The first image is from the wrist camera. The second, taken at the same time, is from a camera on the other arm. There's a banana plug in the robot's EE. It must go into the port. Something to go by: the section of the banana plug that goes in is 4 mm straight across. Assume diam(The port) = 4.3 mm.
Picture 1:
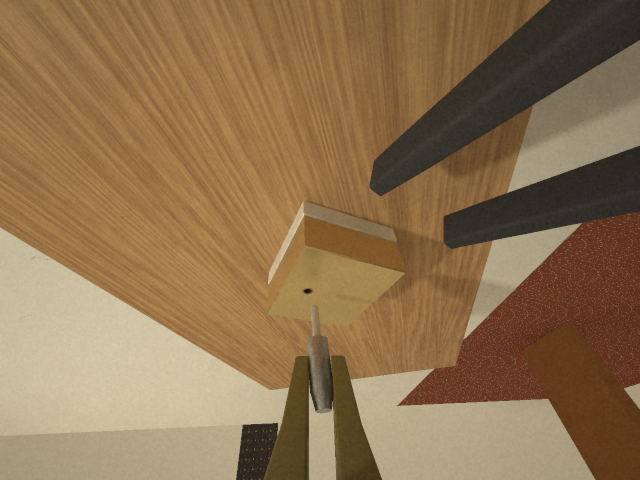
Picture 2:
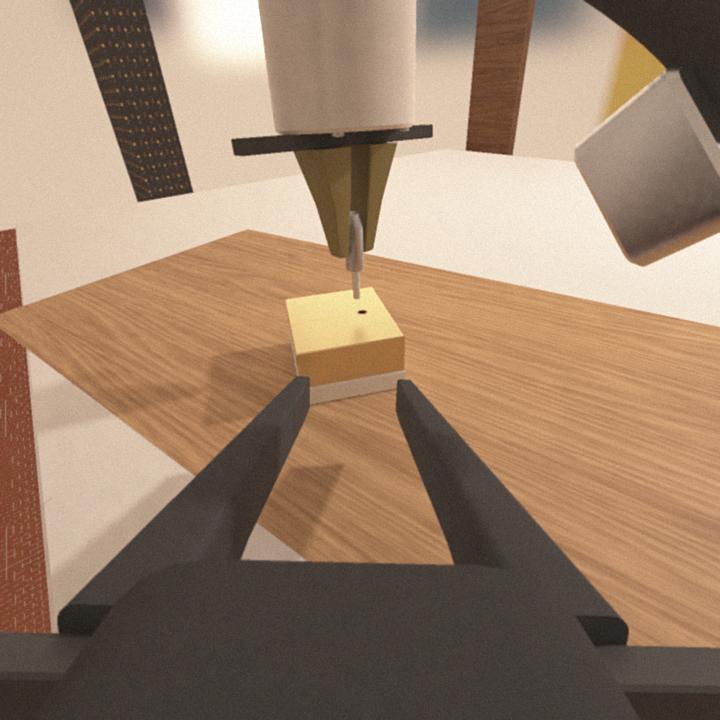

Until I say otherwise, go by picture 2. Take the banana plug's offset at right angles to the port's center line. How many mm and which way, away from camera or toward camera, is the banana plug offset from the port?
1.6 mm toward the camera.

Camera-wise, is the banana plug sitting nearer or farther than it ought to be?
nearer

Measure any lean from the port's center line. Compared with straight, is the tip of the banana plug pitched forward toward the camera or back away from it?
The tip is pitched back away from the camera.
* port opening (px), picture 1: [307, 291]
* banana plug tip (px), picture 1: [314, 306]
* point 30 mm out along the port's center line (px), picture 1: [309, 347]
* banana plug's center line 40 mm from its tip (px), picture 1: [322, 393]
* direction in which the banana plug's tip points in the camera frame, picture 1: [-0.07, -0.69, 0.72]
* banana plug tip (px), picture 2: [356, 298]
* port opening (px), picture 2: [362, 312]
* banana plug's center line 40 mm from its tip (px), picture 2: [352, 225]
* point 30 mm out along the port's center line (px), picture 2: [359, 260]
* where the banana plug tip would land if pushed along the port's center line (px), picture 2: [357, 313]
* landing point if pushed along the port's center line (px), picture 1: [313, 291]

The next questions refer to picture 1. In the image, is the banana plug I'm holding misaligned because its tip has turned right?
No

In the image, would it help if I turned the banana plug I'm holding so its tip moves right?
Yes
